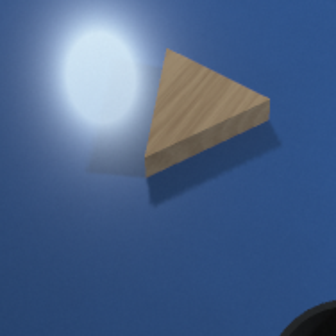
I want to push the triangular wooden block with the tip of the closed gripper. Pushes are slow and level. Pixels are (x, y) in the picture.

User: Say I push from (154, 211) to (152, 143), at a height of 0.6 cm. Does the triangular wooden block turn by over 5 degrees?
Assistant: Yes.
